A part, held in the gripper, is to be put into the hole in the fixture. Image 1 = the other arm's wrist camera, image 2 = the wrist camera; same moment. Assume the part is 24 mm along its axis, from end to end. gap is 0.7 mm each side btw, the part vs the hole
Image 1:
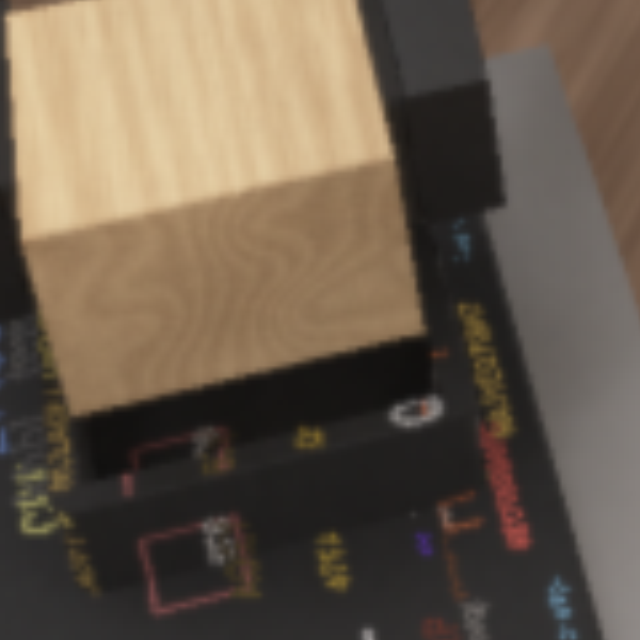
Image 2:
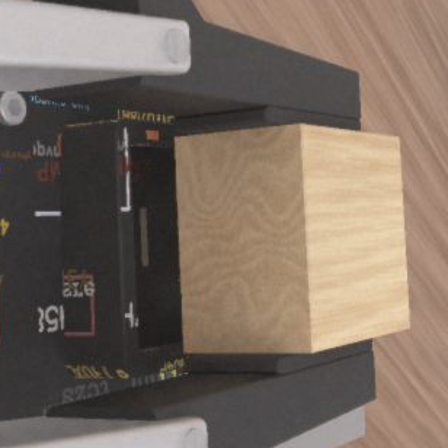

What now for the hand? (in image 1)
It's lined up and straight, so slide it straight in.
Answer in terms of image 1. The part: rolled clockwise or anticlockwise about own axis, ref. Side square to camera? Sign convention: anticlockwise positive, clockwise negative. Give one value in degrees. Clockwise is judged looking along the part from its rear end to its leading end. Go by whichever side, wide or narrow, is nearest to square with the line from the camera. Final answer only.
-2.3
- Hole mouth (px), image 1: [244, 314]
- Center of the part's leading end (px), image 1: [231, 257]
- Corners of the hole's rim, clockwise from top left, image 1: [60, 239], [386, 166], [442, 395], [81, 484]
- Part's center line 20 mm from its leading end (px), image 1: [199, 114]
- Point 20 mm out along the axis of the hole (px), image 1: [213, 176]
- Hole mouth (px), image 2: [200, 243]
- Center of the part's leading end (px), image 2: [238, 241]
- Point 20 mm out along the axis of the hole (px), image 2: [296, 238]
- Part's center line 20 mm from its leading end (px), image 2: [338, 235]
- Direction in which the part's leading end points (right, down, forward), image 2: [-0.90, 0.08, 0.43]
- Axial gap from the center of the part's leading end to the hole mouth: 8.4 mm
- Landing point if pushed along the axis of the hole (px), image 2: [199, 243]
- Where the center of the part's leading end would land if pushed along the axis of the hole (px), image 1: [244, 313]
